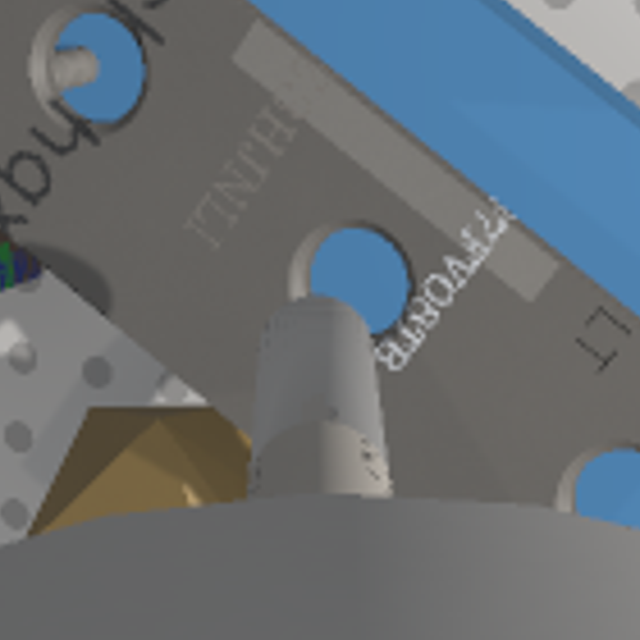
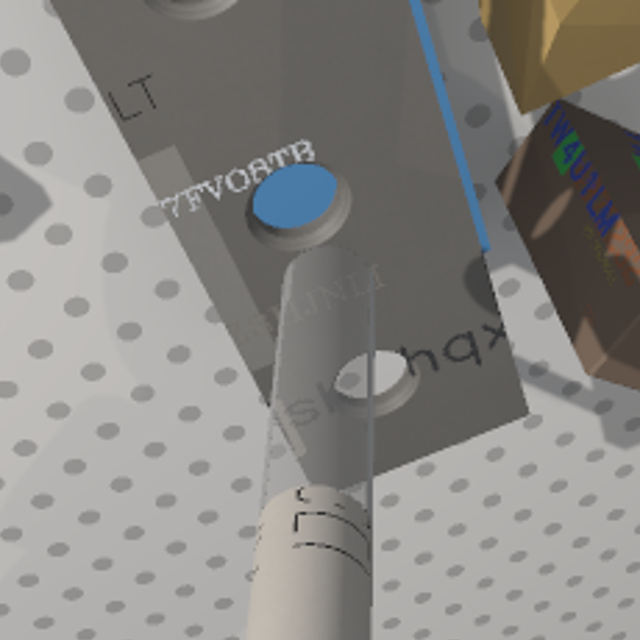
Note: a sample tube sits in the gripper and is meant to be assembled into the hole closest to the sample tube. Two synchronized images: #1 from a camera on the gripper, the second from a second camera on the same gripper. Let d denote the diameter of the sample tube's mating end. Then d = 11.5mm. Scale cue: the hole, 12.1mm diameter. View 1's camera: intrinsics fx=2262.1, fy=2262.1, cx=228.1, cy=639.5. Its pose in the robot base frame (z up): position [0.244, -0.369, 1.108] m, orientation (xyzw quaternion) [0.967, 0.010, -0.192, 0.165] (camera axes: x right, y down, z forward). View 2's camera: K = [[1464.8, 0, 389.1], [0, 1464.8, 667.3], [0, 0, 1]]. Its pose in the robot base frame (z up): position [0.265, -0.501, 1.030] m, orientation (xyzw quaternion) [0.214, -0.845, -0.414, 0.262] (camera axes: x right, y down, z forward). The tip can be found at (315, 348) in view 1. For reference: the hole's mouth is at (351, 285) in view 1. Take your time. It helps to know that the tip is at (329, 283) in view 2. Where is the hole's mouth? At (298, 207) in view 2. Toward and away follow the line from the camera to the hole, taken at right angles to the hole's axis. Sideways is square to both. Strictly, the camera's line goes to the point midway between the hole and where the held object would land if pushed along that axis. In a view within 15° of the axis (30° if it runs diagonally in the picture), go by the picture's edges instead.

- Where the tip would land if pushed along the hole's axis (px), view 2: (293, 184)
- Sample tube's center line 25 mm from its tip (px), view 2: (323, 396)
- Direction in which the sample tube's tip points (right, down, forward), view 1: [0.03, -0.35, 0.93]

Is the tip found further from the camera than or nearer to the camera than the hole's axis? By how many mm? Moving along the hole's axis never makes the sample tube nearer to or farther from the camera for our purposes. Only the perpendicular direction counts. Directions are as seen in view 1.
1.0 mm nearer
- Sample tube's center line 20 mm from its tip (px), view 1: (317, 398)
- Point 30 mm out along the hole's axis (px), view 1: (251, 340)

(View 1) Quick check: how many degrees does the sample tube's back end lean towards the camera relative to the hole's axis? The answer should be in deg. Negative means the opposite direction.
17.0
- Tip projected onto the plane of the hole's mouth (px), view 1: (376, 312)
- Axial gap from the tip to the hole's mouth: 19.5 mm

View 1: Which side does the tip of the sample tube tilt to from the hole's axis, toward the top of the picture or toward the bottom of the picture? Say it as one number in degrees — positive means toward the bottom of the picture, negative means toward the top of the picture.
-11.3

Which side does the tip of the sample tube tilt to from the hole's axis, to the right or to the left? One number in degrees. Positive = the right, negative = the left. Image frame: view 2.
11.5

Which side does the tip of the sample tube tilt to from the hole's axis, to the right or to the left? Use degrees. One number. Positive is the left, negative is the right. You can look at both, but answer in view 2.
-11.5
